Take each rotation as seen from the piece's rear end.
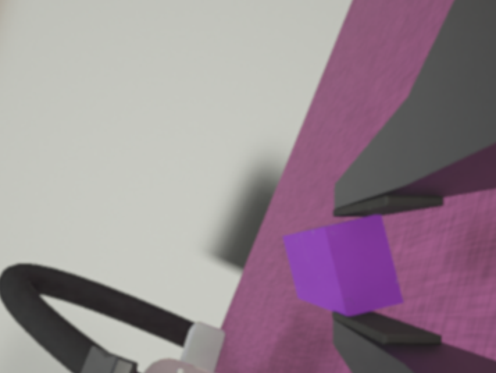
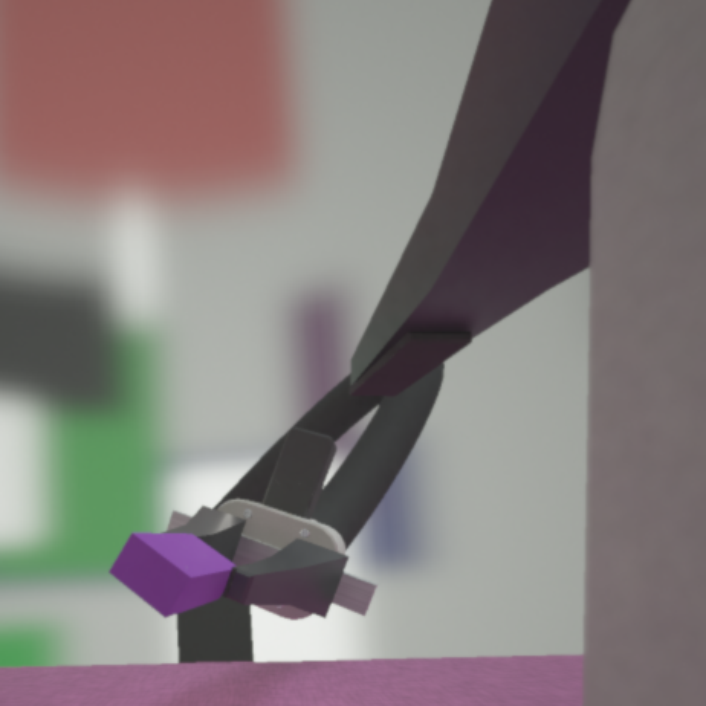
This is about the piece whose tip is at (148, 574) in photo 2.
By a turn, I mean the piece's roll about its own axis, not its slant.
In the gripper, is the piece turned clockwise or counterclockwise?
Counterclockwise
